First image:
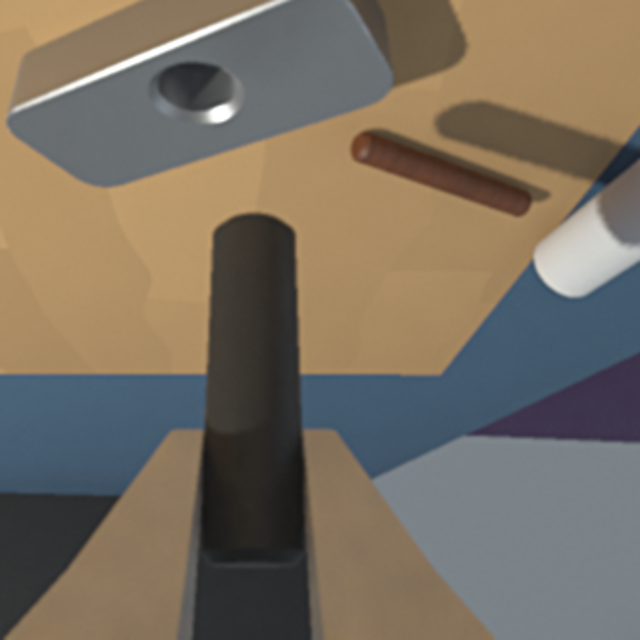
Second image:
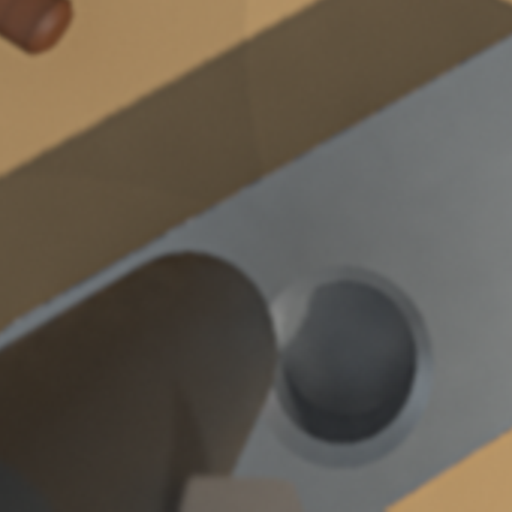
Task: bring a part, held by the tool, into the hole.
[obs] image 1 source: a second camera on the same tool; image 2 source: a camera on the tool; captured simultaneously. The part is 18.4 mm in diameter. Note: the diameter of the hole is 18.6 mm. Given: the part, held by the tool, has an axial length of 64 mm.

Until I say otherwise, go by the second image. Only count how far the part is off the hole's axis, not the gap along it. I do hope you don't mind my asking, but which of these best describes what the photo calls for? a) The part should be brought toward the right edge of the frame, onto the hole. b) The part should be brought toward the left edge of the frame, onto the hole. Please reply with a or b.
a
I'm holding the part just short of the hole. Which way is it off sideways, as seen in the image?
Left.
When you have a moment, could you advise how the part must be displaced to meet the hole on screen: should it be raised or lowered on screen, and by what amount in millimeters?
Lowered, 8.0 mm
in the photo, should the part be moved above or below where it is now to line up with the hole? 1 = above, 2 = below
2
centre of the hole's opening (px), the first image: (196, 94)
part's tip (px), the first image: (254, 228)
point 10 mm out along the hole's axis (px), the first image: (194, 128)
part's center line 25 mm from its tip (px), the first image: (253, 338)
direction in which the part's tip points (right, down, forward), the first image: [0.00, -0.84, 0.54]
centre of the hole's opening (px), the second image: (342, 364)
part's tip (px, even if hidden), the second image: (186, 349)
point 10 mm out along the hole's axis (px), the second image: (337, 385)
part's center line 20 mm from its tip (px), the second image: (135, 406)
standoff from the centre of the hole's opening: 31.5 mm
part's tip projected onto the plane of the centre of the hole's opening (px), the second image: (236, 294)
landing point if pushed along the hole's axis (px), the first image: (254, 114)
